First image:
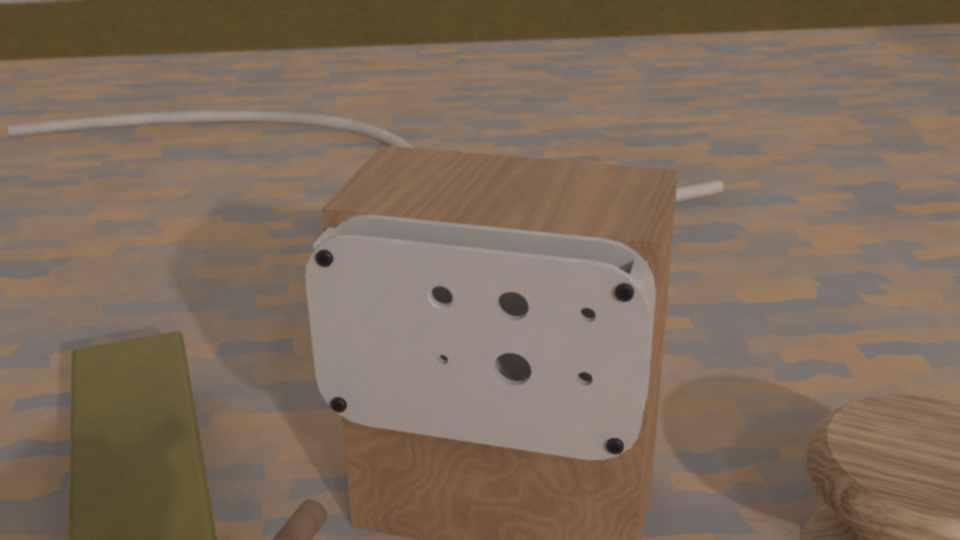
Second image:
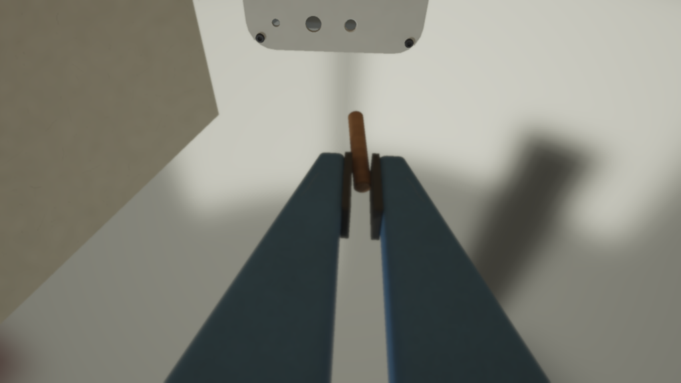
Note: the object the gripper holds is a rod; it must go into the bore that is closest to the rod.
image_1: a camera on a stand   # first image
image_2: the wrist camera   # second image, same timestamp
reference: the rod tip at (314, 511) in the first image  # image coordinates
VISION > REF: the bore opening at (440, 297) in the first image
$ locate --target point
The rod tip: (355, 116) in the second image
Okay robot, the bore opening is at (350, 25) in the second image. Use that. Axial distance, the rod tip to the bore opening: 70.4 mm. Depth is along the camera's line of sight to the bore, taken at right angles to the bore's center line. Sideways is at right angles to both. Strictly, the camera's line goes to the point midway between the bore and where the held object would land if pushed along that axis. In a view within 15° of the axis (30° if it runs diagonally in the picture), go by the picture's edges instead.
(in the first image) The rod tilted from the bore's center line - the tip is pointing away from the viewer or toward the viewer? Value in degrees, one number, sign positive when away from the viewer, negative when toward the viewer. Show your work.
If it were straight, the rod would be seen about 48° from end-on
It's seen about 43° from end-on
Its rear end leans 48 - 43 = 5° toward the viewer, so its tip points away from the viewer
=> 5
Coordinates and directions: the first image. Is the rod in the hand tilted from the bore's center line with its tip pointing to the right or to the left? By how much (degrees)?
Right, 6°
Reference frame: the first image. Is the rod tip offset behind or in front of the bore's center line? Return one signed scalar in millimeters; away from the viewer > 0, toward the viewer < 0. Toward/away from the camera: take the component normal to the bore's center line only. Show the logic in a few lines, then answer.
The first image: tip at (314, 511), bore at (440, 297)
The second image: tip at (355, 116), bore at (350, 25)
Let g be the gap along the axis, d the offset away from the first image's camera, and s the offset to the right in the first image
s ≈ 0.4 mm
In the first image it looks 40.1 mm out along the axis: 0.56 g + 0.83 d = 40.1
In the second image it looks 25.6 mm out along the axis: 0.37 g - 0.77 d - 0.52 s = 25.6
Solving: g = 70.8 mm, d = 0.5 mm
=> 0.5
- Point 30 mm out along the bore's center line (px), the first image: (396, 371)
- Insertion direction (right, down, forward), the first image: [0.26, -0.46, 0.85]
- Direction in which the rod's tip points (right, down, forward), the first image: [0.30, -0.35, 0.89]
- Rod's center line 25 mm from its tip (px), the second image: (361, 178)
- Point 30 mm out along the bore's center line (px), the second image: (352, 57)
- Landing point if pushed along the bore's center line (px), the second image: (351, 23)
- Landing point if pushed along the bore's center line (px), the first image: (440, 300)
